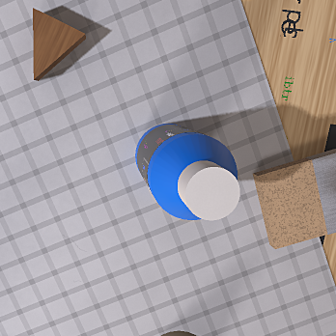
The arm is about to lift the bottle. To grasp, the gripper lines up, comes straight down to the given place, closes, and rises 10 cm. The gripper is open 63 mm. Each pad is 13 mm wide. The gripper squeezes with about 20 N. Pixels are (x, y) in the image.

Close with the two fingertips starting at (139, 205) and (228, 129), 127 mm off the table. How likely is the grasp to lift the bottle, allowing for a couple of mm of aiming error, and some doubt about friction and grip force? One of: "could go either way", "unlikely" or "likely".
could go either way
